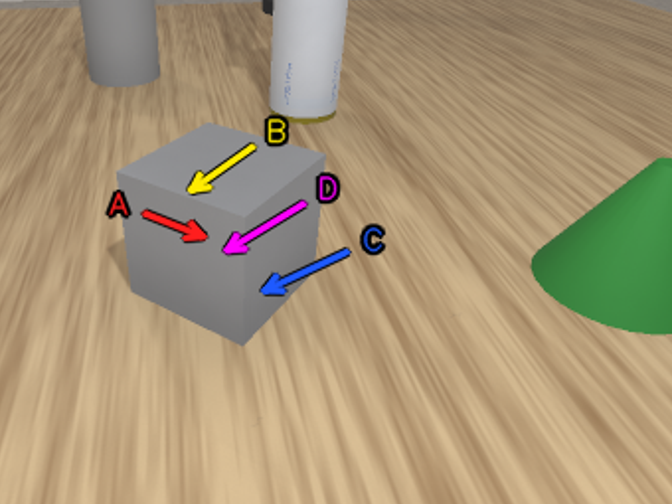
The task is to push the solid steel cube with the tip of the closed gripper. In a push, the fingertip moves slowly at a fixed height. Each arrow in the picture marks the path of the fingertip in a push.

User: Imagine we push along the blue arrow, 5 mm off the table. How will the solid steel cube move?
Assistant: It slides, and turns clockwise by about 30° (seen from above).
